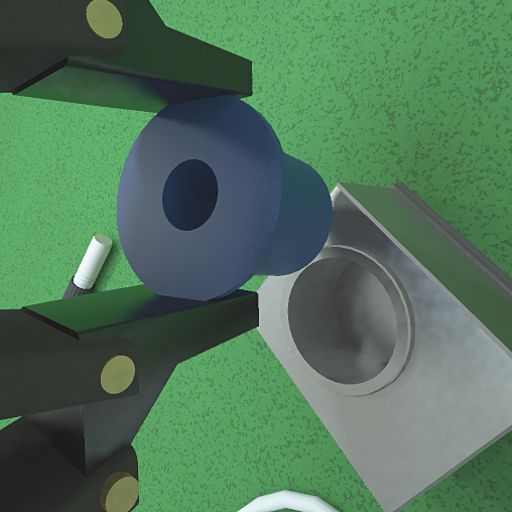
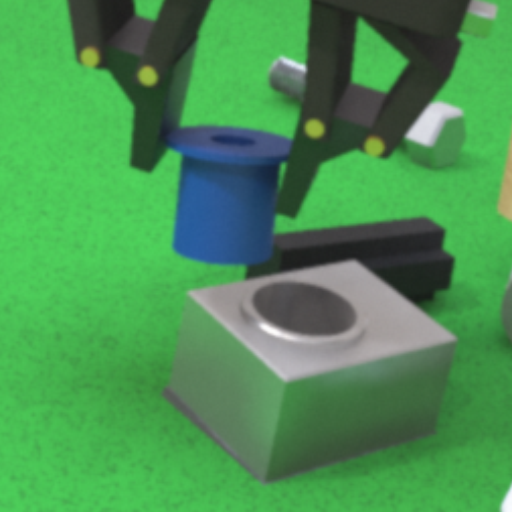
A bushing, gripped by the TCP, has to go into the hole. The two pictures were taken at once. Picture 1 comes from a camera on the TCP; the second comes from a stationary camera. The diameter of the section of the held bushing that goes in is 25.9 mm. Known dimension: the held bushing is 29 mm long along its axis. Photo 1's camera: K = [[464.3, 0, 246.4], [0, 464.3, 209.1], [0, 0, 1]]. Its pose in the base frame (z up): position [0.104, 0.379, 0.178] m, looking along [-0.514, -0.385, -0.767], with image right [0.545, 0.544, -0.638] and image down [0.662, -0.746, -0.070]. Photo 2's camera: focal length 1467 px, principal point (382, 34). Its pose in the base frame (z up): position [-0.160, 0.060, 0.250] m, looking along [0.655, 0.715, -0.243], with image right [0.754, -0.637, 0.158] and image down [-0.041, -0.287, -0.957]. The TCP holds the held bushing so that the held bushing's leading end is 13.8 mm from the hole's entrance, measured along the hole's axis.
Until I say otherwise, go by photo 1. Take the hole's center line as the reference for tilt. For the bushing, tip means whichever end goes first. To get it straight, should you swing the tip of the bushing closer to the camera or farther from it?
closer
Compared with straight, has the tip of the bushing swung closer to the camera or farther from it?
farther
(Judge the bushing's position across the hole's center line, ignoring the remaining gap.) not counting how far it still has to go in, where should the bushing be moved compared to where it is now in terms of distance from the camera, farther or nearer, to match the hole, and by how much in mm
nearer, 2.2 mm
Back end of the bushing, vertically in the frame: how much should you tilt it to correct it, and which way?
5°, down
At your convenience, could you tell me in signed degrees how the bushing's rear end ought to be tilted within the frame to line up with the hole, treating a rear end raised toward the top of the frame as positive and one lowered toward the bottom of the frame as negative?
-5°
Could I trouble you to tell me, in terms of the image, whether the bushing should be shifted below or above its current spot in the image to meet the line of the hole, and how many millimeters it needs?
Below, 24.5 mm
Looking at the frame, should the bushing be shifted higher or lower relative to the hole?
Lower
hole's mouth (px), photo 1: (337, 319)
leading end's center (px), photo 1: (276, 215)
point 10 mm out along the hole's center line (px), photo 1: (312, 327)
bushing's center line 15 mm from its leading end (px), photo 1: (237, 206)
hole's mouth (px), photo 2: (304, 308)
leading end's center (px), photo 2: (222, 250)
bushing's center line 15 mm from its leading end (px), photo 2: (227, 193)
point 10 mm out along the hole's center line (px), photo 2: (311, 274)
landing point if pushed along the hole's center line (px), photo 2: (213, 296)
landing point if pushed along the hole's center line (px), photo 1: (312, 216)
